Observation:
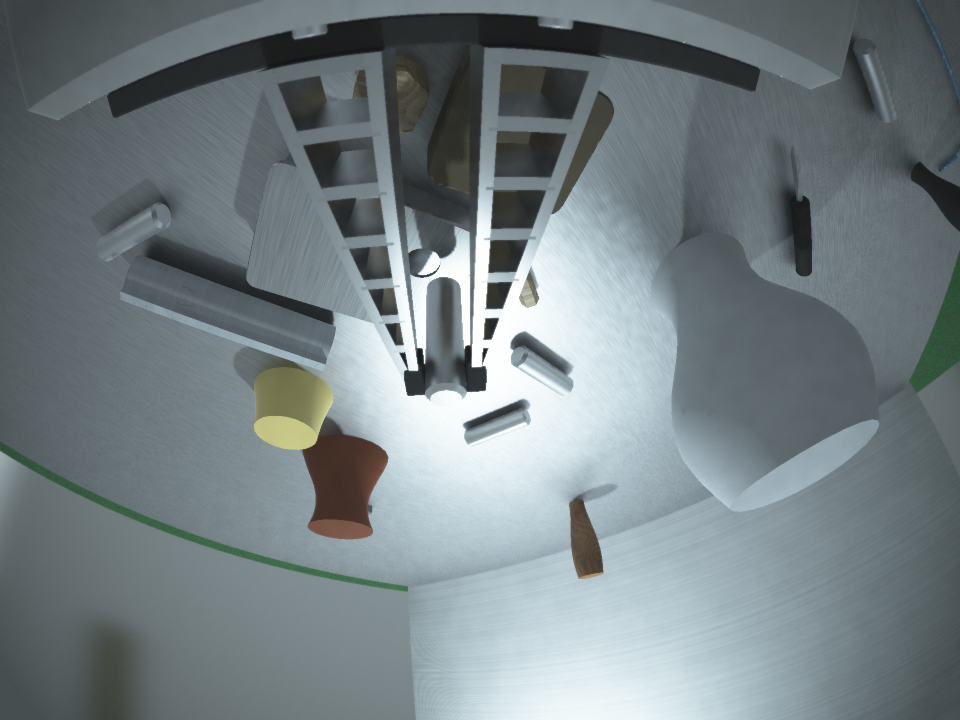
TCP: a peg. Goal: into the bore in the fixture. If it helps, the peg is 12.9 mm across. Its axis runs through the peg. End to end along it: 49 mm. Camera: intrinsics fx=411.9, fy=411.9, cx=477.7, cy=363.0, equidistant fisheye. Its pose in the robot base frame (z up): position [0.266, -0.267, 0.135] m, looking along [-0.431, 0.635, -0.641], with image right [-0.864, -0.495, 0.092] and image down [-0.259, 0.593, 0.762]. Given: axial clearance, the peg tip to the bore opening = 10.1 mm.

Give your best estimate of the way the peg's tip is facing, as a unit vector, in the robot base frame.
[0.02, -0.09, -1.00]
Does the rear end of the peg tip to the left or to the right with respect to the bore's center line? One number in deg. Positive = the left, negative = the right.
1
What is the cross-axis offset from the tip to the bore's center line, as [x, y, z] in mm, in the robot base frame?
[8.8, 0.4, 0.0]
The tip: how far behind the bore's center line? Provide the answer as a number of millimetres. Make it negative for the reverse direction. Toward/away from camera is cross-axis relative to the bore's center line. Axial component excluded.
3.6
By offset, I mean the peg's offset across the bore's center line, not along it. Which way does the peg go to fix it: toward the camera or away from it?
Toward the camera, 3.6 mm.
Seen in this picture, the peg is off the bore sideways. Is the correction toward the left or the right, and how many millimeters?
Toward the left, 8.1 mm
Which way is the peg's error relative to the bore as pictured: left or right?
Right
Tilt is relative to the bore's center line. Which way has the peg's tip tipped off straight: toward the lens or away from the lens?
Toward the lens, by 5°.
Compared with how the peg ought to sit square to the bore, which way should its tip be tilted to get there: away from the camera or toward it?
Away from the camera
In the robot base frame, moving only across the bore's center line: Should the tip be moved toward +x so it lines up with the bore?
Yes
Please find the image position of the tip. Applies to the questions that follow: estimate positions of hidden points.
(443, 286)
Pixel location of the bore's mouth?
(422, 263)
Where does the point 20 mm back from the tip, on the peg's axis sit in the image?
(444, 326)
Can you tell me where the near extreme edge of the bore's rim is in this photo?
(421, 248)
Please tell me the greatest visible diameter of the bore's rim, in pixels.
37
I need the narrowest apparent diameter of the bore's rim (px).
29
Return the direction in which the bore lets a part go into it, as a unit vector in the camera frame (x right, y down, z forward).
[-0.09, -0.76, 0.64]
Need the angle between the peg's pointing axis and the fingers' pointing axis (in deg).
96
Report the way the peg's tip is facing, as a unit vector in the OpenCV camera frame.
[-0.07, -0.82, 0.57]
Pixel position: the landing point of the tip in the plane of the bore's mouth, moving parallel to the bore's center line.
(442, 270)
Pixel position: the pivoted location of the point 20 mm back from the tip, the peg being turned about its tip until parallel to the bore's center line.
(445, 323)
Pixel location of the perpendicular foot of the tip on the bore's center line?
(421, 279)
